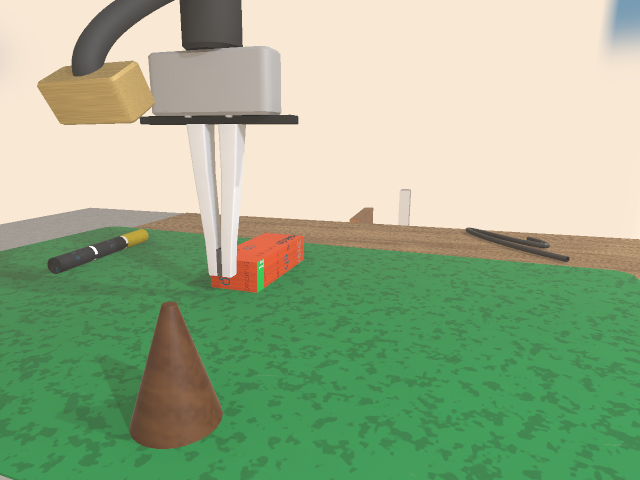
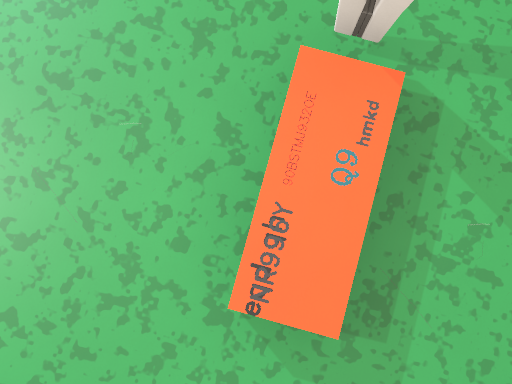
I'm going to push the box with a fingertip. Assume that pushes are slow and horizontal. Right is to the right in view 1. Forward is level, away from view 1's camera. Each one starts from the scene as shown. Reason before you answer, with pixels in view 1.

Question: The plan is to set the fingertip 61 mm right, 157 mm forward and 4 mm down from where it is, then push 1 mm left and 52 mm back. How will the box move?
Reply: Center of mass: (261, 258)
Path: (304, 238) to (302, 249)
Looking along the push, its line passes 37 mm left of the center of mass.
Pushing on the left turns it clockwise.
Answer: It slides, and turns clockwise by about 5° (seen from above).

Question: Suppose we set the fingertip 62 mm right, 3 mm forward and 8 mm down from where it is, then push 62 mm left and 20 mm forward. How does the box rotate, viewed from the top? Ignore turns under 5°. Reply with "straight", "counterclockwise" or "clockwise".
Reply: Center of mass: (261, 258)
Path: (299, 283) to (228, 275)
Looking along the push, its line passes 51 mm left of the center of mass.
Pushing on the left turns it clockwise.
Answer: clockwise

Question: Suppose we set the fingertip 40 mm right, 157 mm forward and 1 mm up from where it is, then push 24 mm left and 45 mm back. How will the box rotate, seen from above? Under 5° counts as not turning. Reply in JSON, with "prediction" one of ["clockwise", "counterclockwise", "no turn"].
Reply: Center of mass: (261, 258)
Path: (286, 233) to (260, 242)
Looking along the push, its line passes 26 mm right of the center of mass.
Pushing on the right turns it counterclockwise.
Answer: {"prediction": "counterclockwise"}
